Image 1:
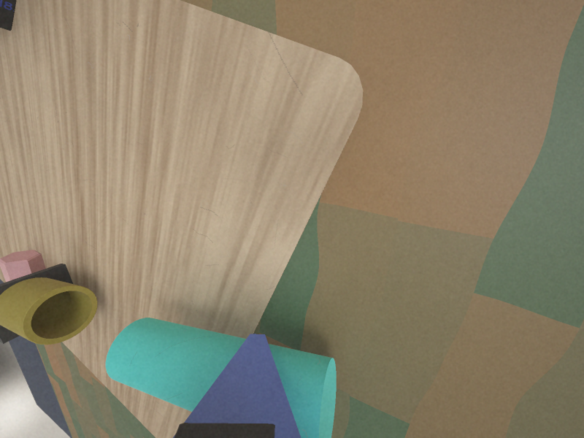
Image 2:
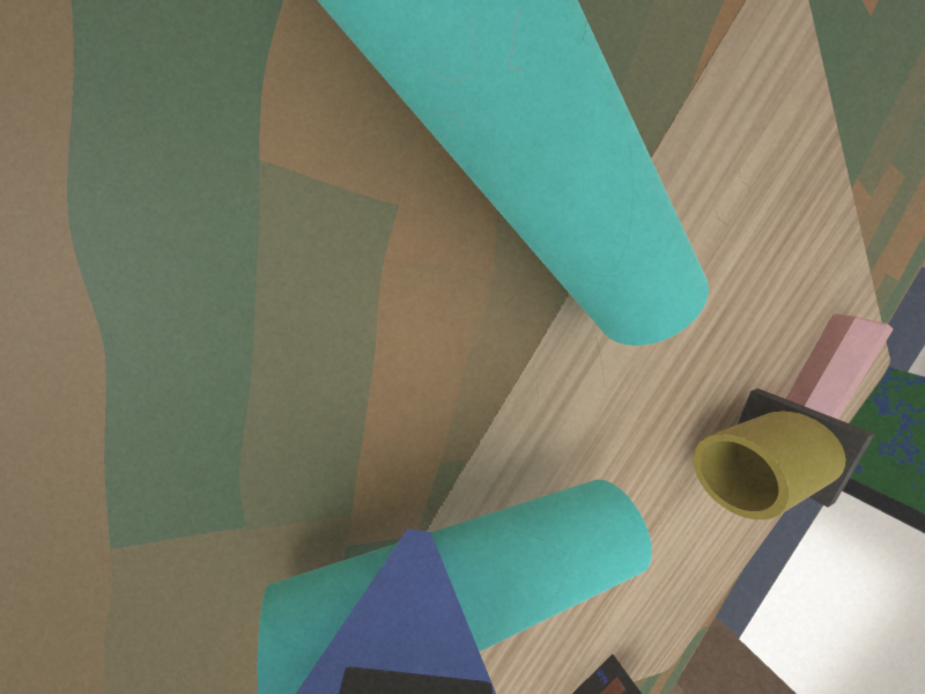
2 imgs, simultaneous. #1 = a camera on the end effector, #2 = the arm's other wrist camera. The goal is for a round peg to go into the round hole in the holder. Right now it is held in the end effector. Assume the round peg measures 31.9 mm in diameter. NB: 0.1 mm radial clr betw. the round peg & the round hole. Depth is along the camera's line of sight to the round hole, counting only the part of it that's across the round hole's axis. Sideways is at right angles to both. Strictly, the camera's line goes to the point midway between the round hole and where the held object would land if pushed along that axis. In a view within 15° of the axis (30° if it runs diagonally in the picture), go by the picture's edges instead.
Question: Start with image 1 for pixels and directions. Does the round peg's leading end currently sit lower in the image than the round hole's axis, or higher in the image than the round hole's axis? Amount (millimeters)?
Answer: 3.0 mm lower
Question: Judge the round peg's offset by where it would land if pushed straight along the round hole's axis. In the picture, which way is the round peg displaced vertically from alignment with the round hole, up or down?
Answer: Down
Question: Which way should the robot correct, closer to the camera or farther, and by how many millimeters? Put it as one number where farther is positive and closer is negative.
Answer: -4.8 mm
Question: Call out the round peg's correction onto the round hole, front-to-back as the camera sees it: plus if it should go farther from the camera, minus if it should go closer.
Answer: -4.8 mm
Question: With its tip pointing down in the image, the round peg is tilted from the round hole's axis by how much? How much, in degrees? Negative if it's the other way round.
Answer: 2
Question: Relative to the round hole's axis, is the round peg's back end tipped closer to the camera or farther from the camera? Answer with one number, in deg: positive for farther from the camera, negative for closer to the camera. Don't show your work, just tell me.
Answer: 1
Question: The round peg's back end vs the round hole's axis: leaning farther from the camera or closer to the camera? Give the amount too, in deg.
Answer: 1° farther
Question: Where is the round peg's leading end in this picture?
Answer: (137, 347)
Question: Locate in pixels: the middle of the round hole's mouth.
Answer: (64, 313)
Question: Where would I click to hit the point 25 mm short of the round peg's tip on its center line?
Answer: (169, 357)
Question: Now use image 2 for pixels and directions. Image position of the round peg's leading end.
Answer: (613, 524)
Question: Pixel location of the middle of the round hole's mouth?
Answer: (736, 475)
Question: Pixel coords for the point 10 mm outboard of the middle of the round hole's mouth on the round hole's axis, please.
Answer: (723, 481)
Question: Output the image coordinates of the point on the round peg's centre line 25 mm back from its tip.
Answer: (557, 546)
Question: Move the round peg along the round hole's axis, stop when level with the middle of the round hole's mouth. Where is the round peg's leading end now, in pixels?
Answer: (740, 465)
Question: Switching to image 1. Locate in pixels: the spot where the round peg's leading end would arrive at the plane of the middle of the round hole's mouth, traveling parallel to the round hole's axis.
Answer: (67, 320)
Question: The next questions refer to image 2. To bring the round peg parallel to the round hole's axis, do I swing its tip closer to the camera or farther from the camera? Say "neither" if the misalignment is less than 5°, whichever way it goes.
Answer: neither
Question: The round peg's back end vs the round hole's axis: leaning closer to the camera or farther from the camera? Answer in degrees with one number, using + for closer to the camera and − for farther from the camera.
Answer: -1
